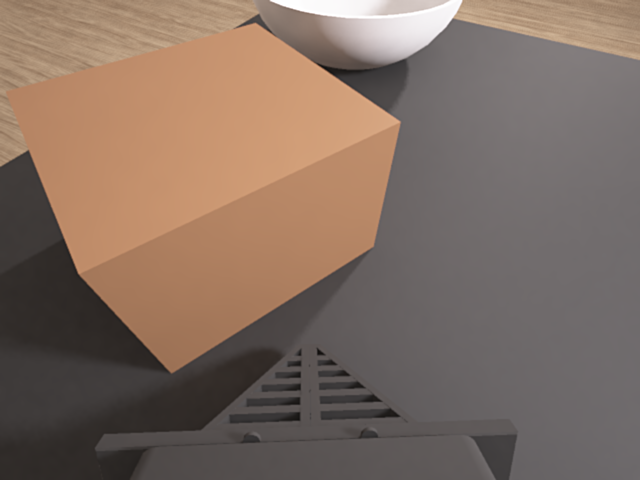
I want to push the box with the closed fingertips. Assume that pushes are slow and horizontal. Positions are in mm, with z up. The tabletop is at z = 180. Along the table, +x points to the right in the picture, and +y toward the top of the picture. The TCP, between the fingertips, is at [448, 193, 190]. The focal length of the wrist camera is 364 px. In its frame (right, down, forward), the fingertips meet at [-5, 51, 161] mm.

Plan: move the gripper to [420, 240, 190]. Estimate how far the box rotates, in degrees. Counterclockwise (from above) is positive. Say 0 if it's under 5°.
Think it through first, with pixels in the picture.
The push goes from [309, 356] to [256, 266].
In the picture, it goes mostly up.
The center of mass is at [217, 180]. Projected to the push's height, it's at [229, 222].
The push's line passes through the center of mass.
Pushing up, through the center of mass, slides it with almost no turn.
Answer: 0

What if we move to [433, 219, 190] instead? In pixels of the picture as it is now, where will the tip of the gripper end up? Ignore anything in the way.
[279, 303]
